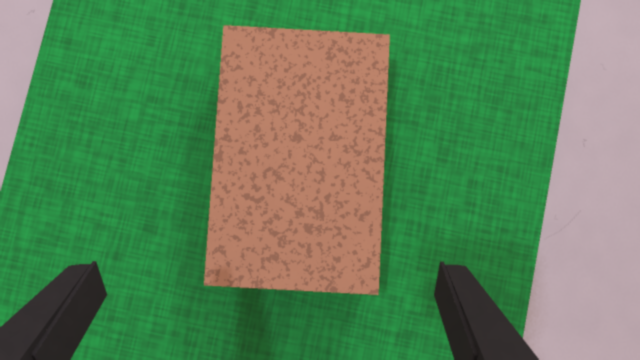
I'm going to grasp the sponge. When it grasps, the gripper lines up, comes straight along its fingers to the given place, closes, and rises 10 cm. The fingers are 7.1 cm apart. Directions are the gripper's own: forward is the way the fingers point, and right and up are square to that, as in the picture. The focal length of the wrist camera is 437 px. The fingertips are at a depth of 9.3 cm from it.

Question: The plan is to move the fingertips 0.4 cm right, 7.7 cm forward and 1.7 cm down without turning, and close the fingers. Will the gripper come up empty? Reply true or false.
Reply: false

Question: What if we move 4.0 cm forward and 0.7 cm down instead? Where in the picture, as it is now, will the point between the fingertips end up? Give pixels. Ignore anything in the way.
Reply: (283, 201)

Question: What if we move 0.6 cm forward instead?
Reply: (272, 260)

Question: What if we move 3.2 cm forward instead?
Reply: (280, 196)

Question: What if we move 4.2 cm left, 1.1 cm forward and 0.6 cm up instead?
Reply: (86, 224)

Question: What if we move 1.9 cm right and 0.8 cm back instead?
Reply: (360, 305)

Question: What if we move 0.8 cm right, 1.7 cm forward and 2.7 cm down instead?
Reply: (311, 307)

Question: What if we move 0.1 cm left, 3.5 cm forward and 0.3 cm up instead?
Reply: (276, 184)
